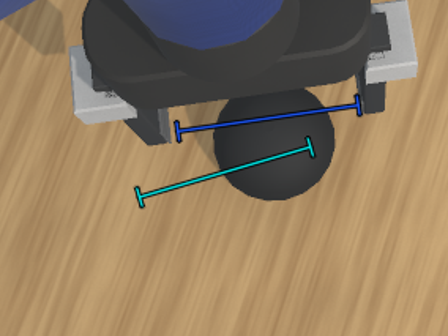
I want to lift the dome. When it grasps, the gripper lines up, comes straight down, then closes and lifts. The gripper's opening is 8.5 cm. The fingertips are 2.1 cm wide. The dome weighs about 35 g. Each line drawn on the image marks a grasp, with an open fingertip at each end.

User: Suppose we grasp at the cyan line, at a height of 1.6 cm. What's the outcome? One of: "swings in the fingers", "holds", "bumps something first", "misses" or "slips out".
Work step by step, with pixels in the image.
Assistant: Open fingertips: (139, 197) and (310, 147)
Way in: a finger hits the dome at (304, 122).
Answer: bumps something first
